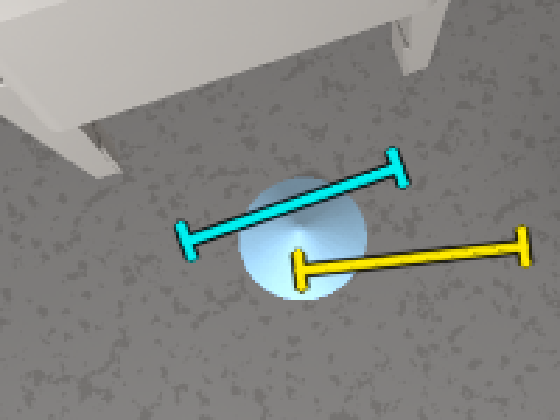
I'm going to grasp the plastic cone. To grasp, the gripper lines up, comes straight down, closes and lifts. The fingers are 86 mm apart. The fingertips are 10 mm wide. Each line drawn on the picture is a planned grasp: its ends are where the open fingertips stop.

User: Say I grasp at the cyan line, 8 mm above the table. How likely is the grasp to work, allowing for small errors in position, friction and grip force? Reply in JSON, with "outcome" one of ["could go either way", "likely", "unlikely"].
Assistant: {"outcome": "unlikely"}
